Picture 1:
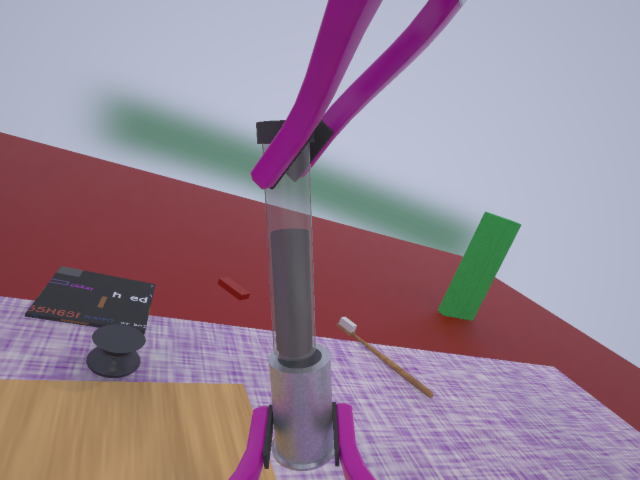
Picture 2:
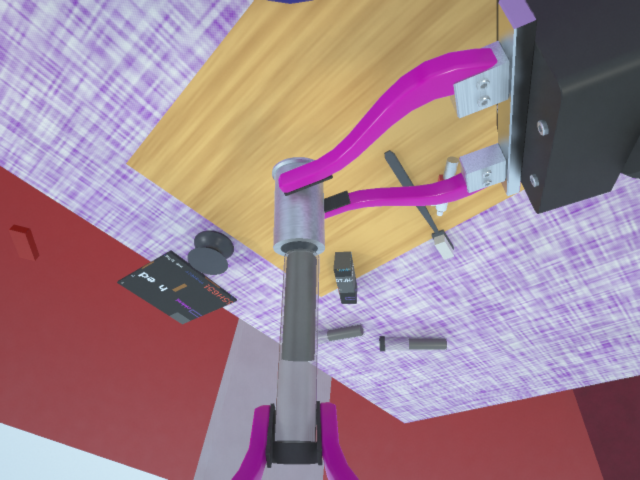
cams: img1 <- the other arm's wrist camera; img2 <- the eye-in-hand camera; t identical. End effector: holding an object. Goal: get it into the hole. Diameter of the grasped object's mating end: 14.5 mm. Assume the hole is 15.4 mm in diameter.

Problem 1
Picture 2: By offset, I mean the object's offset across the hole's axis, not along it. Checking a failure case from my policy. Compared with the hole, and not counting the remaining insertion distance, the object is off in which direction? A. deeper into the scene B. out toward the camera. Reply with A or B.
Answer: A

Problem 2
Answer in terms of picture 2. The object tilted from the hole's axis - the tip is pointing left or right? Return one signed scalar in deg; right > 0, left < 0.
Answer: +2

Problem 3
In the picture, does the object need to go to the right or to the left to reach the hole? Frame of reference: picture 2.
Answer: It needs to go to the left.
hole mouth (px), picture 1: (299, 356)
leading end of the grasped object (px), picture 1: (294, 351)
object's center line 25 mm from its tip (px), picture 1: (291, 282)
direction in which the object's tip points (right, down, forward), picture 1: [0.03, 0.98, 0.22]
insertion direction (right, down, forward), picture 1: [0.04, 0.97, 0.25]
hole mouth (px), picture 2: (299, 248)
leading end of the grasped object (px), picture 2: (302, 254)
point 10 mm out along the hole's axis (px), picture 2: (299, 271)
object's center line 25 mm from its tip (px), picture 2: (299, 314)
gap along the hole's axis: 2.2 mm
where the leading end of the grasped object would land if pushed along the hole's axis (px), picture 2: (302, 249)
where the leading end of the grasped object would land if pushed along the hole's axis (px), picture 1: (295, 357)

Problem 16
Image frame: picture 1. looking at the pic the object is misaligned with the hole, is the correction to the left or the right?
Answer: to the right
